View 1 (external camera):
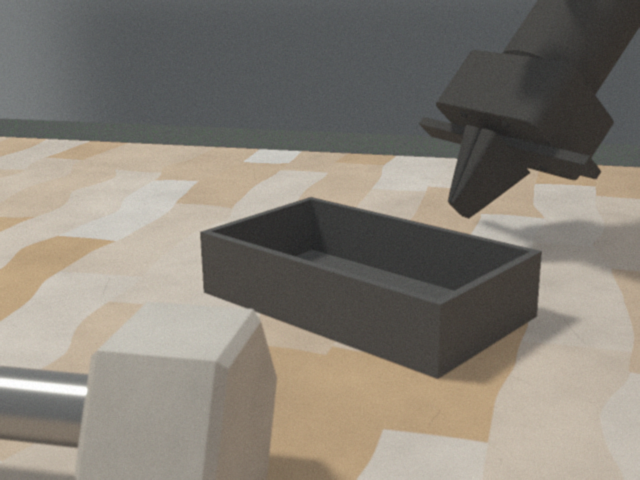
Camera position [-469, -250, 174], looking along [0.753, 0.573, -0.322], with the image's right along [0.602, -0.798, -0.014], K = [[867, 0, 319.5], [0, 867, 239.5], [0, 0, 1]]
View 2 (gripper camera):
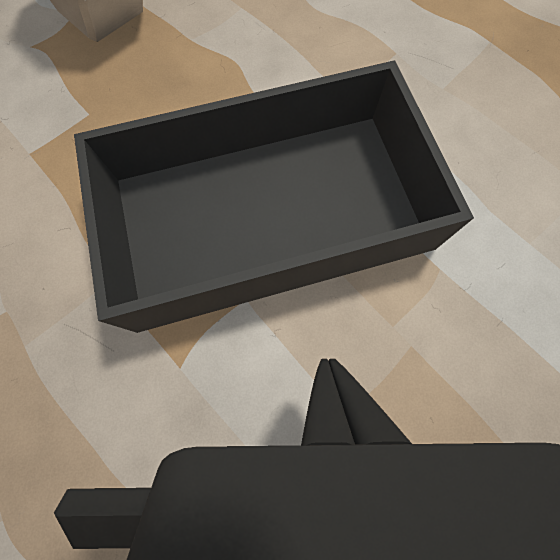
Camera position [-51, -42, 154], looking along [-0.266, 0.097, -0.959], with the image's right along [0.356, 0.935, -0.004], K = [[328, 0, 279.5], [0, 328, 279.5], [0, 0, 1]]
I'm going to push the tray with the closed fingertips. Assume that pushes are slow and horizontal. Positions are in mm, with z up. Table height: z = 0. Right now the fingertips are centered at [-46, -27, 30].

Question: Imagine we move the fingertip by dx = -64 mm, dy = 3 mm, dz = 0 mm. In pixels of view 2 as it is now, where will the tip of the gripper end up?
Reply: [273, 222]

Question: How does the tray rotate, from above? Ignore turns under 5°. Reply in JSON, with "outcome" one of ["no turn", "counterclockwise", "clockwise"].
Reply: {"outcome": "no turn"}
